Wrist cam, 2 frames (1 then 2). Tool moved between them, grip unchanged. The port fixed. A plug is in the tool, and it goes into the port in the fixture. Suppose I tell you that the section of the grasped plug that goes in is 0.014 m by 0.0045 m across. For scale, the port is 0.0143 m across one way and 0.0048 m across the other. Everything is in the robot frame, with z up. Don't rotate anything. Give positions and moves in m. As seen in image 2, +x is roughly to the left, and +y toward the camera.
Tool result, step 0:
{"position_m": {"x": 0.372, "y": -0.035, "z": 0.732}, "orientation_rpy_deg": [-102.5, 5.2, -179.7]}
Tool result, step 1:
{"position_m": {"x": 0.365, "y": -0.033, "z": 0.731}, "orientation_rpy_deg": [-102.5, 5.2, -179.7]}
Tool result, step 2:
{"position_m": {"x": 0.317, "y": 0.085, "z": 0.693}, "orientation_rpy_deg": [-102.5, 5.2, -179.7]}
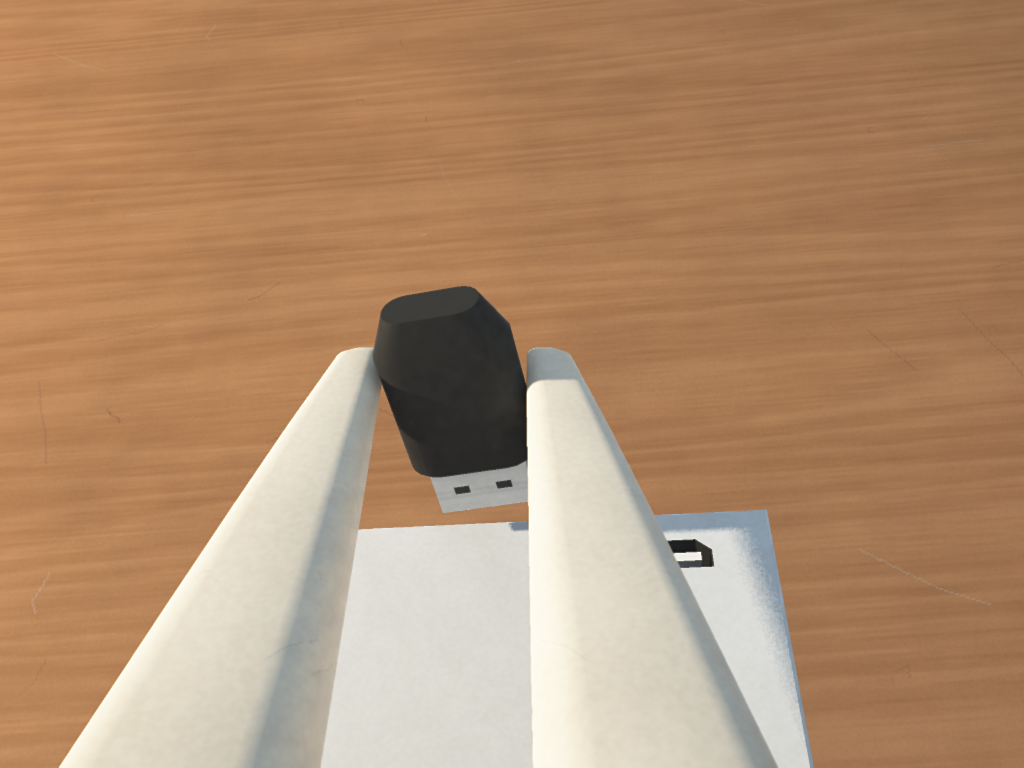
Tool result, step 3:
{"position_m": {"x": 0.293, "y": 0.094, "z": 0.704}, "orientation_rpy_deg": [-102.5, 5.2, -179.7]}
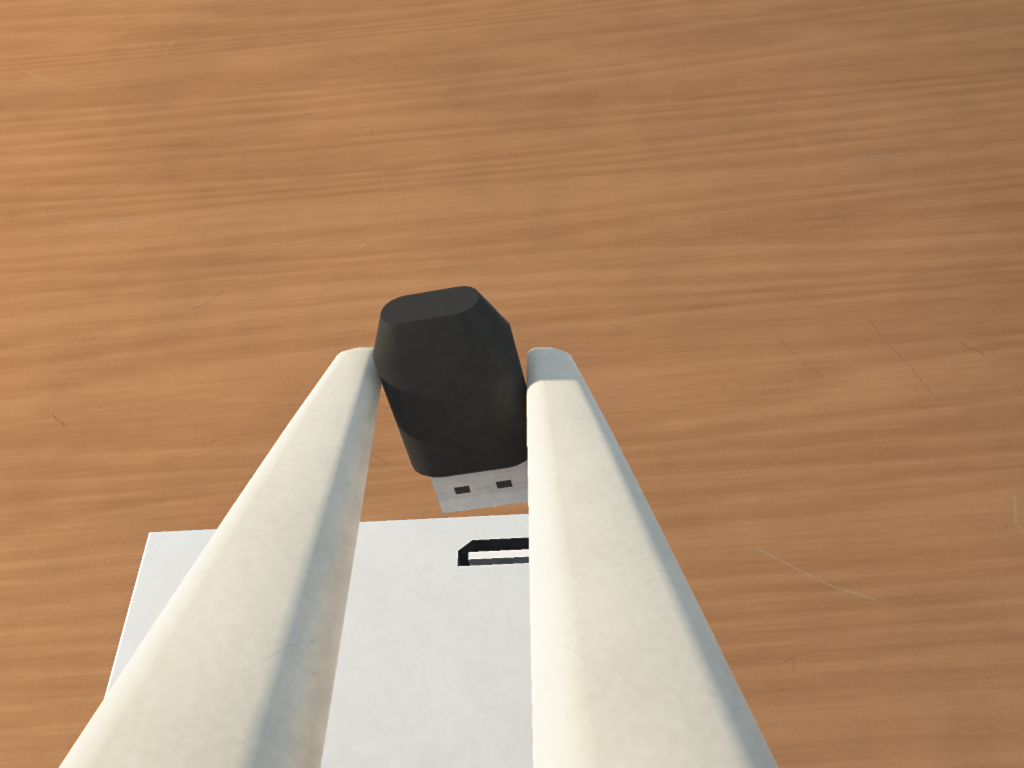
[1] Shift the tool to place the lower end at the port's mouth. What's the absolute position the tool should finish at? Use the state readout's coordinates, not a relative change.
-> {"x": 0.293, "y": 0.093, "z": 0.688}
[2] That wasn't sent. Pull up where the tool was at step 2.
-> {"x": 0.317, "y": 0.085, "z": 0.693}
